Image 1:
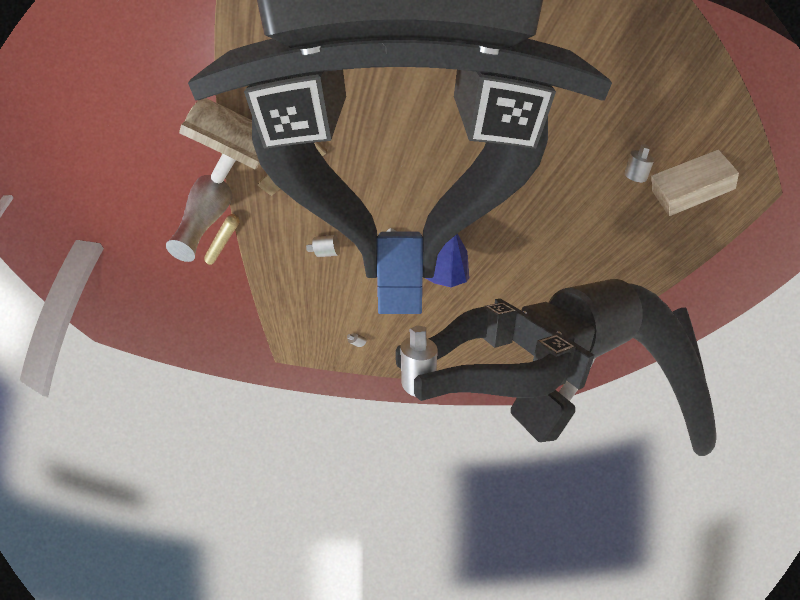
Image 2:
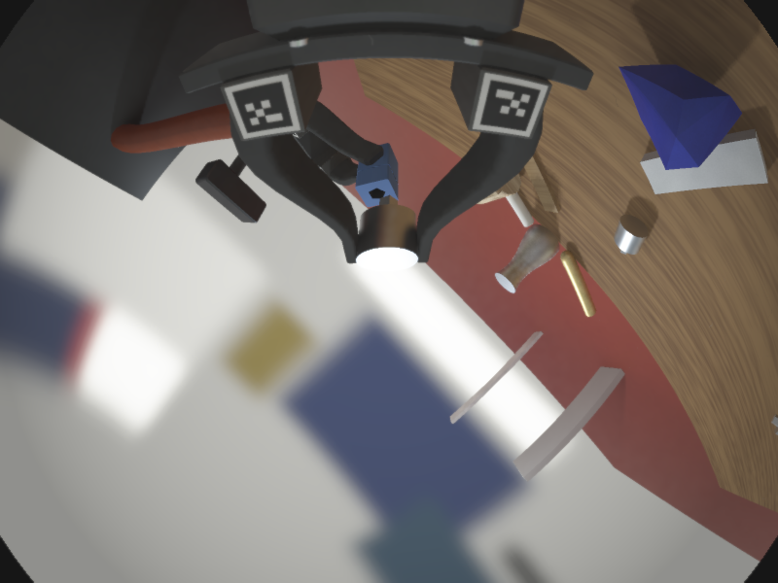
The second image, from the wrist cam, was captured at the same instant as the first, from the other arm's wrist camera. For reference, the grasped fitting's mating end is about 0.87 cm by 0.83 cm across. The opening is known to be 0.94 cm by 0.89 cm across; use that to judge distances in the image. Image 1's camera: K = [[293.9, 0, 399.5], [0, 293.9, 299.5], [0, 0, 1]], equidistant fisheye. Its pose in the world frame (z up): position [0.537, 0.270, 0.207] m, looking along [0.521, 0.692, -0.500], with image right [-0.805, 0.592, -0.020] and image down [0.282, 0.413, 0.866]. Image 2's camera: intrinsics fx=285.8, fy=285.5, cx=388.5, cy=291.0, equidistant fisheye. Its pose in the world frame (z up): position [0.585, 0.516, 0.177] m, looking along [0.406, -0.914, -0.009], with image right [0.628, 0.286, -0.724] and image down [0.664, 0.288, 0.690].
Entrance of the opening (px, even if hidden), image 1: (400, 306)
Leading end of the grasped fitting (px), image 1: (418, 328)
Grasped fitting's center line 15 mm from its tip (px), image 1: (418, 354)
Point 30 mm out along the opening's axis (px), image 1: (400, 363)
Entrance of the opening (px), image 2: (377, 193)
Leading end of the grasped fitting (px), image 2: (388, 201)
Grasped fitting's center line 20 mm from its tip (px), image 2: (387, 234)
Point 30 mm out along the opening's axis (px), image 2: (374, 238)
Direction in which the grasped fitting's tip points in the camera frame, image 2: [0.02, -0.91, 0.42]
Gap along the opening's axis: 15.9 mm
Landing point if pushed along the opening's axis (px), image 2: (389, 178)
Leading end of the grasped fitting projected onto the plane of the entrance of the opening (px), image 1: (419, 298)
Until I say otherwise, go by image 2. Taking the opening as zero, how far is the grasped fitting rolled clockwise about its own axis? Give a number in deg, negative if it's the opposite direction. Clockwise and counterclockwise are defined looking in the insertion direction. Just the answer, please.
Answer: 9
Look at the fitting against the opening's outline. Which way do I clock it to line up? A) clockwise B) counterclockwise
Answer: B
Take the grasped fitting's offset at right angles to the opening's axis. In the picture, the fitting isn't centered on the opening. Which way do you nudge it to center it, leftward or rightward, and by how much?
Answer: Leftward, 5.9 mm
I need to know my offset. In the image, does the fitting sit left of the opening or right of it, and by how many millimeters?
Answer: Right of it, 5.9 mm
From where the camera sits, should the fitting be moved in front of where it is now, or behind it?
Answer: behind
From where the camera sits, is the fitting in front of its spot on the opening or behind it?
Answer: in front
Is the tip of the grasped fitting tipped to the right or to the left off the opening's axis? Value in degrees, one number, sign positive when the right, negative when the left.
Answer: 0
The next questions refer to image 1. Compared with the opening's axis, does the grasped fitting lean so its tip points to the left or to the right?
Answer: Left
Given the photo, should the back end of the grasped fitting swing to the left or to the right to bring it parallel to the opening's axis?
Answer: Left
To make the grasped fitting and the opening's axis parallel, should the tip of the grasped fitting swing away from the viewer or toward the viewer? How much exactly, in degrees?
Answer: 1° away
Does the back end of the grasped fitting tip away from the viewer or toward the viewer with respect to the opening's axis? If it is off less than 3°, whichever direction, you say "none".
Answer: none
